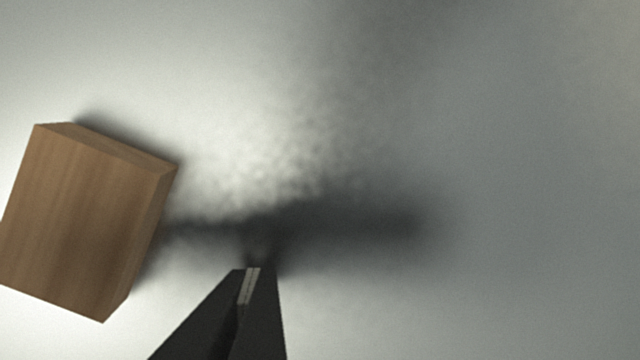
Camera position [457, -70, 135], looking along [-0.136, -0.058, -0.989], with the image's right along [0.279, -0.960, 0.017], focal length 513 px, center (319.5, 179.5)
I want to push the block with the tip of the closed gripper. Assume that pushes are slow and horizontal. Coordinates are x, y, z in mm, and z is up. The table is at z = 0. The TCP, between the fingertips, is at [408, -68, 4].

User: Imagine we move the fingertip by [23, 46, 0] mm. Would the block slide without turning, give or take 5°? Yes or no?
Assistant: No

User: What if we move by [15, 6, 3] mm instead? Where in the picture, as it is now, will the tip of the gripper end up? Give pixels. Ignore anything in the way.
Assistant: [246, 225]
